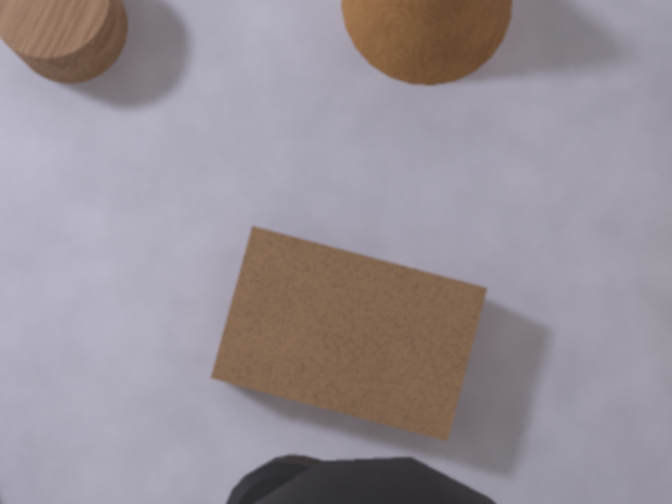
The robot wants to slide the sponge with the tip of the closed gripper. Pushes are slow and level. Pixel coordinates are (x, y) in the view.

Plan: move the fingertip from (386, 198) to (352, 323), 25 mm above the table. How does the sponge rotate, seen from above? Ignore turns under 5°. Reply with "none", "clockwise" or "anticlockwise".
none
